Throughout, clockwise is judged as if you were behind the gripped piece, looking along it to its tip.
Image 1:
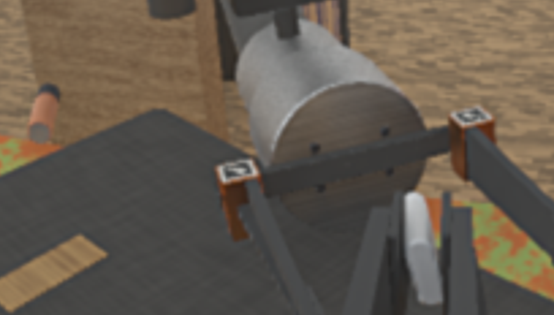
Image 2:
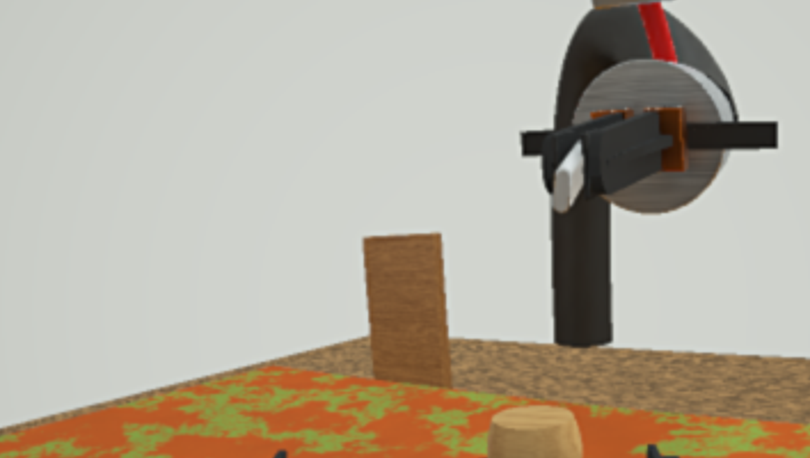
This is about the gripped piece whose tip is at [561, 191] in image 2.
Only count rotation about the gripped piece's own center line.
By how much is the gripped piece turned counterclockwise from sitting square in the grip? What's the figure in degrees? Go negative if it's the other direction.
13
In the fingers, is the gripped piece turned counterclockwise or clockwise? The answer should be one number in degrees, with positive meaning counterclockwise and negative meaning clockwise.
13
